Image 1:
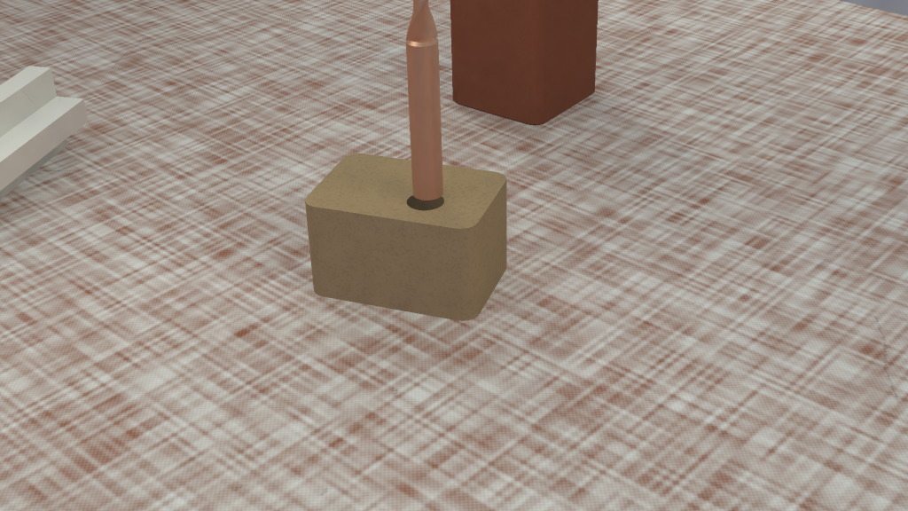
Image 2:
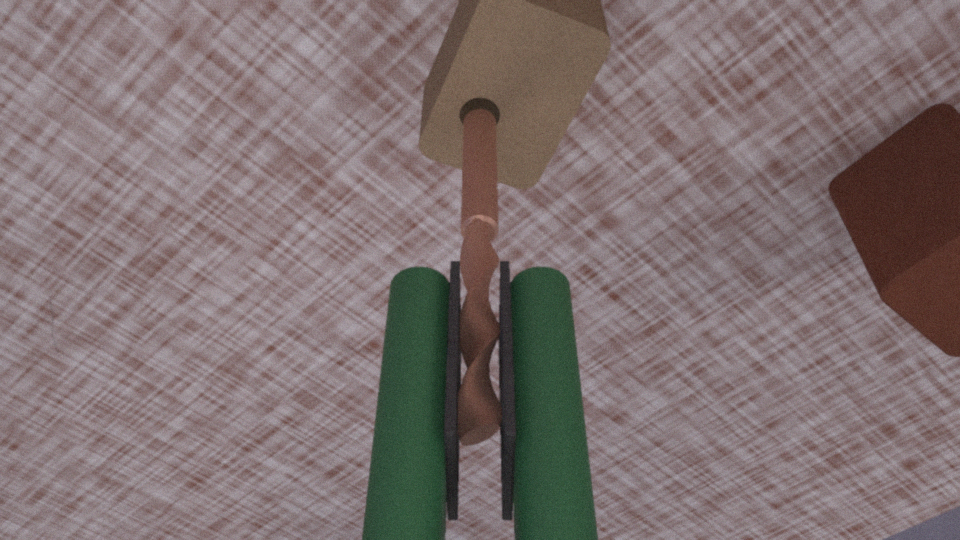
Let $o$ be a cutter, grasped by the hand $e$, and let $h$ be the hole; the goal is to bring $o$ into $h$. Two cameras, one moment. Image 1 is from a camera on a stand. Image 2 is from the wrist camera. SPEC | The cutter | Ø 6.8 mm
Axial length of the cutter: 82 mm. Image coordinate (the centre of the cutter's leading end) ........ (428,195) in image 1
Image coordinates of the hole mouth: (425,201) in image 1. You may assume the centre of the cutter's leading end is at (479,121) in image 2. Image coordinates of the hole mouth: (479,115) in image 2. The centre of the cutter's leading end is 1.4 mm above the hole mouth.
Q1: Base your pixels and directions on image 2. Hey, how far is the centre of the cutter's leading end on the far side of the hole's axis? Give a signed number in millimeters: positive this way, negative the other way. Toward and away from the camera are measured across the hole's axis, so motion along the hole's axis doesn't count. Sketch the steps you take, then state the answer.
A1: Image 2: leading end at (479,121), hole at (479,115)
Image 1: leading end at (428,195), hole at (425,201)
Let g be the gap along the axis, d the offset away from image 2's camera, and s the offset to the right in image 2
s ≈ 0.0 mm
In image 2 it looks 1.3 mm out along the axis: 0.52 g + 0.85 d = 1.3
In image 1 it looks 1.2 mm out along the axis: 0.88 g + 0.47 s = 1.2
Solving: g = 1.4 mm, d = 0.7 mm
So: 0.7
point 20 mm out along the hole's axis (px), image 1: (422,118)
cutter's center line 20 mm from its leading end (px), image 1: (424,113)
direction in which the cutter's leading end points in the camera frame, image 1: [0.02, 0.86, 0.51]
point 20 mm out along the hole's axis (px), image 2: (479,170)
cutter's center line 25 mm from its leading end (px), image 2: (479,192)
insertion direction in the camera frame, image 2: [0.00, -0.66, 0.76]
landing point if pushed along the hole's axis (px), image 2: (479,118)
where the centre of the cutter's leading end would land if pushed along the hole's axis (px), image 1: (428,201)

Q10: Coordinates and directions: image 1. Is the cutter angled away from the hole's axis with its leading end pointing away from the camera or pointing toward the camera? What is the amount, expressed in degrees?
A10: 0 deg
